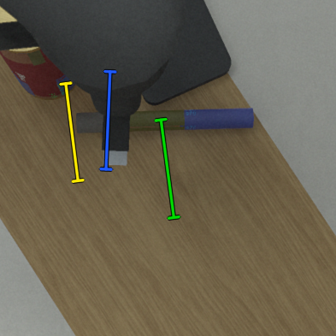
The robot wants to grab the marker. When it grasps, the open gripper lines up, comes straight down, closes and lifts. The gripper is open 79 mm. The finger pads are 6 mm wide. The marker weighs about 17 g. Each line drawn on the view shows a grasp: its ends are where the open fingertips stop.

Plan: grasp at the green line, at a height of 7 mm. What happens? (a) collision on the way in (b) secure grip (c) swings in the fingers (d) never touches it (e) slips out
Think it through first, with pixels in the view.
Open fingertips: [160, 119] and [173, 217]
Way in: a finger hits the marker at [157, 117].
Answer: a
